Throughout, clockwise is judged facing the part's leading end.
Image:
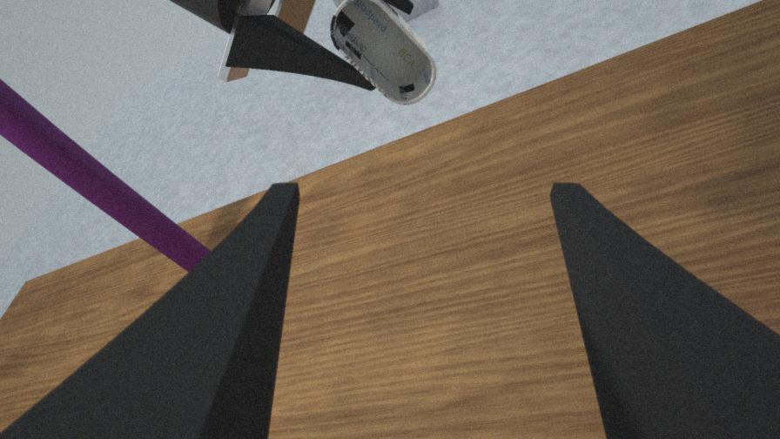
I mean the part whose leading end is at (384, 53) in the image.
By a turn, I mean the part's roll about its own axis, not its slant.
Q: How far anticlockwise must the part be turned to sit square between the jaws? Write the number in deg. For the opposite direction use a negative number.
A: 19
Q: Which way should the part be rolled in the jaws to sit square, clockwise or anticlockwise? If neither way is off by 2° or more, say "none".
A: Anticlockwise
